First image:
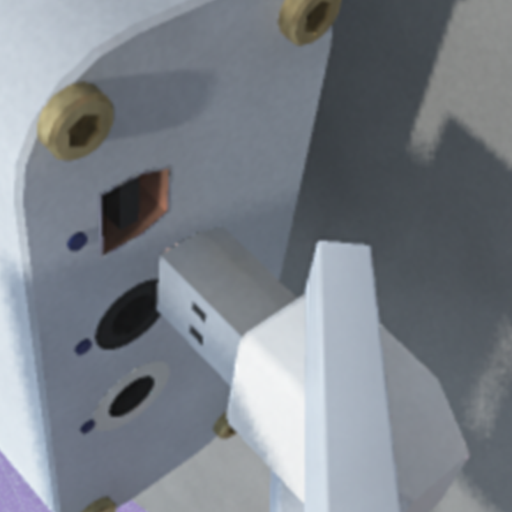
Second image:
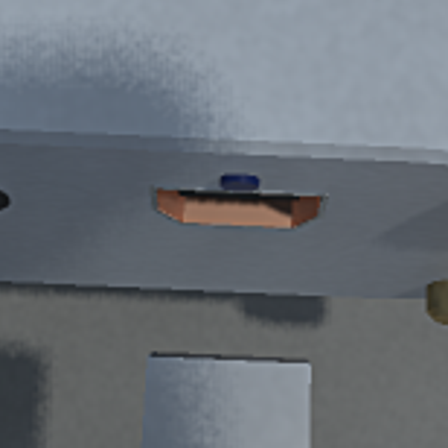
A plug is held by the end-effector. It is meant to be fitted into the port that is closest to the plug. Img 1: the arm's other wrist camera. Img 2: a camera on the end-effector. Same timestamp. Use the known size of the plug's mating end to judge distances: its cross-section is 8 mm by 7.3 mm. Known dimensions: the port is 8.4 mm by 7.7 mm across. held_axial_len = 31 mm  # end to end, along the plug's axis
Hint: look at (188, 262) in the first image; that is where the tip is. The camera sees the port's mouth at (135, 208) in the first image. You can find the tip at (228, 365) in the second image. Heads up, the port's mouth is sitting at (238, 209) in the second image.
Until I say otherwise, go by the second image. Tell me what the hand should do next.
It's lined up and straight, so push it straight in.
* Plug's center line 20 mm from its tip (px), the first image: (338, 413)
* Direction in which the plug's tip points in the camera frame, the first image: [-0.68, -0.68, 0.28]
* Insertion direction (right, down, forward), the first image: [-0.67, -0.69, 0.28]
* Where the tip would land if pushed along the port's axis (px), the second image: (235, 209)
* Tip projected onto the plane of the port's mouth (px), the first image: (135, 208)
